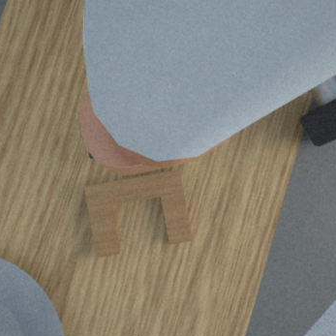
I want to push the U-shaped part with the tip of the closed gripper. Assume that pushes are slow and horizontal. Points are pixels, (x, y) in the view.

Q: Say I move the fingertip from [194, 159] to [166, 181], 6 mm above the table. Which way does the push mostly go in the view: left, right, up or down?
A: left

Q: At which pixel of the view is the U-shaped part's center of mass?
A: [137, 207]

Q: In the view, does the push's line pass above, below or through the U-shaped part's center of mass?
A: Through it

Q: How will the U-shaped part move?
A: It slides along with almost no turn.
